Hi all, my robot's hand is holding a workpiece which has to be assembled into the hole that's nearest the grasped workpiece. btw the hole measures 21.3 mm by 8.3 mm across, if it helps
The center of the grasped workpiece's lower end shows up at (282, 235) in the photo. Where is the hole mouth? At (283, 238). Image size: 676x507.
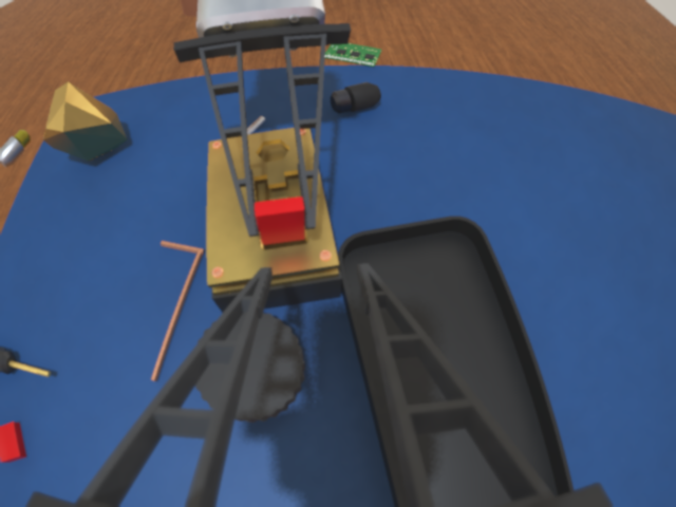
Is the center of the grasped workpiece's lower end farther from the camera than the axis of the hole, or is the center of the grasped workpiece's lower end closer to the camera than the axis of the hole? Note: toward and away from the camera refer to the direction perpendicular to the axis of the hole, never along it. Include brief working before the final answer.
Bottom at (282, 235), hole at (283, 238)
Gap along the axis ≈ 9.1 mm
Pushed straight in, it lands at (284, 245)
Its miss has a component of 7.2 px closer to the camera
Scale that way ≈ 1.74 px/mm
Offset = 7.2 / 1.74 = 4.1 mm
Answer: Closer

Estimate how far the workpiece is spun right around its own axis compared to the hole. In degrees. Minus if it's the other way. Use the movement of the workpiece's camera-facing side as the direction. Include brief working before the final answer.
Across its bottom, its midline runs from (261, 238) to (304, 232)
Matched to the hole, that would run from (261, 238) to (304, 232)
So it's rolled about 0°
Answer: 0

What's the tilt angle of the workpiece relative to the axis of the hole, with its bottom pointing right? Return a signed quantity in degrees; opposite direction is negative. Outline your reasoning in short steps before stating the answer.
Bottom at (282, 235)
20 mm back along its center line: (279, 209)
If it were straight, that would be at (277, 210)
The difference has a component of 1.8 px right
At about 2.38 px/mm, that's 1.8 / 2.38 = 0.8 mm
Its upper end leans asin(0.8 / 20) = 2° that way, so its bottom points left
Answer: -2
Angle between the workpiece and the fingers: 67°
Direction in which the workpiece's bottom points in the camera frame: [-0.03, 0.48, 0.88]
